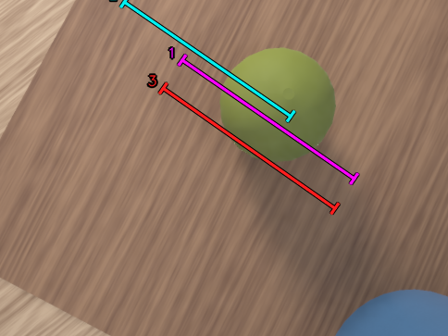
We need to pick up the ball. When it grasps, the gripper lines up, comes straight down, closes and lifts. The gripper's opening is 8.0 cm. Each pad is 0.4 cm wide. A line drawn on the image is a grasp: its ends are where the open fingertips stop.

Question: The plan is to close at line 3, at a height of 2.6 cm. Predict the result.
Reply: It slips out as the fingers close.
